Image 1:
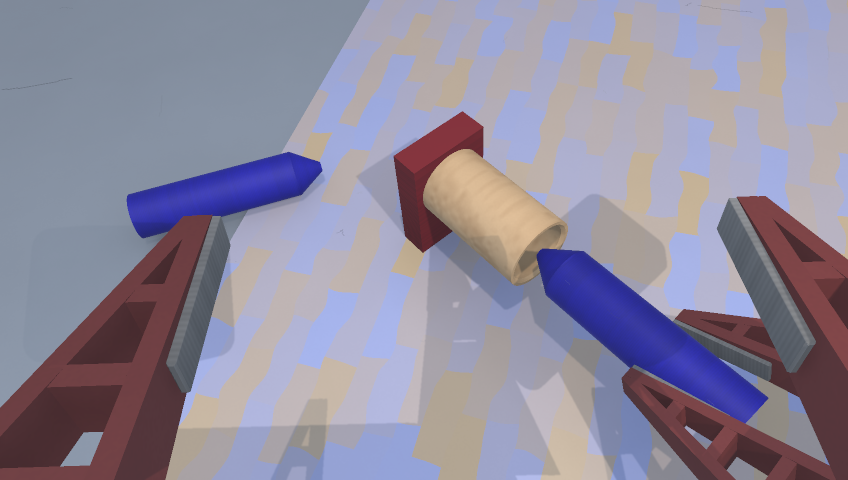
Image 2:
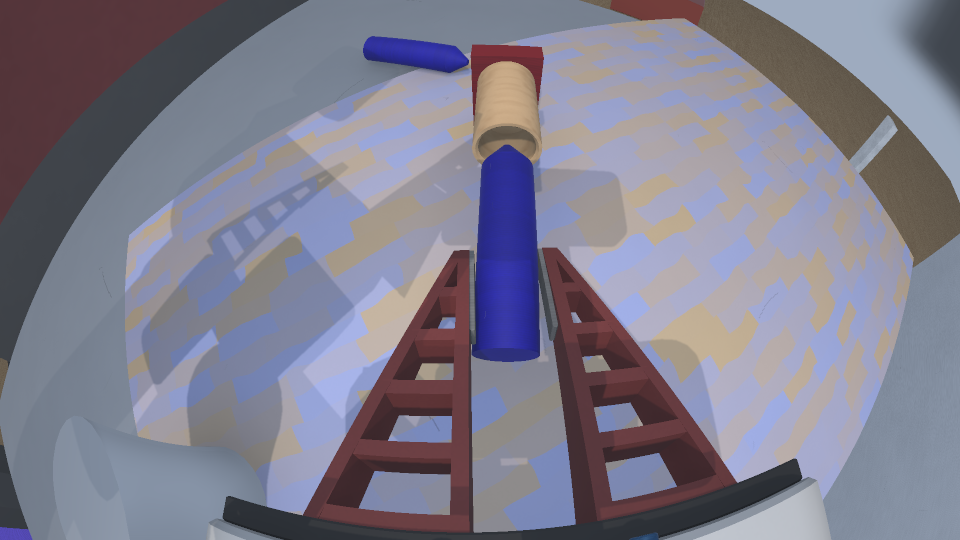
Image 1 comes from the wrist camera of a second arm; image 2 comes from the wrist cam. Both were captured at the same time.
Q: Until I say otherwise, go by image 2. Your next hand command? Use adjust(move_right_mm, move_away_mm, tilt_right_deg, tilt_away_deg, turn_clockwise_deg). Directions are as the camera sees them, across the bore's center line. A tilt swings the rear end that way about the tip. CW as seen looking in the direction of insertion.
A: adjust(0.0, 1.1, 0, 0, 0)
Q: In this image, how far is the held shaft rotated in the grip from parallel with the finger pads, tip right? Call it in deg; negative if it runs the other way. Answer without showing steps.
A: 4
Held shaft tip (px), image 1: (540, 252)
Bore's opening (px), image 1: (539, 254)
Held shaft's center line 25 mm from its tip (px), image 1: (595, 298)
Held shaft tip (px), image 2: (507, 147)
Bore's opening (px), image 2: (507, 149)
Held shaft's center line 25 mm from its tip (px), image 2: (507, 196)
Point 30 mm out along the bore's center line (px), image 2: (507, 209)
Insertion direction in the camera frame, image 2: [0.04, -0.90, 0.43]
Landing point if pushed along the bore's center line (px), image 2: (507, 147)
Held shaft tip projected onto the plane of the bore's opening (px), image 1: (540, 252)
